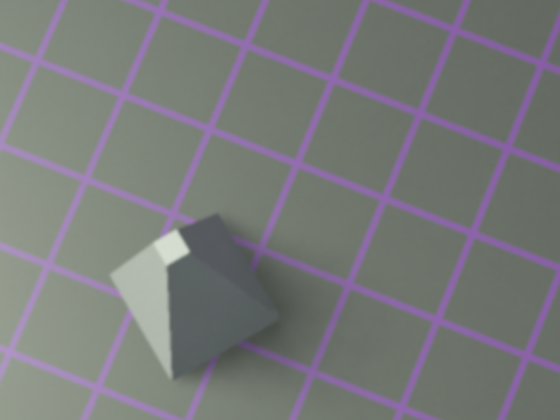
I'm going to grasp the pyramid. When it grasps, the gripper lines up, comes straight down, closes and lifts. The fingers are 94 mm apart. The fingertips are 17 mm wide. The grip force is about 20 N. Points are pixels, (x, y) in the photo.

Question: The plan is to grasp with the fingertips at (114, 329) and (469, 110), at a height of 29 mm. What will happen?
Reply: It's held firmly, and lifts cleanly.
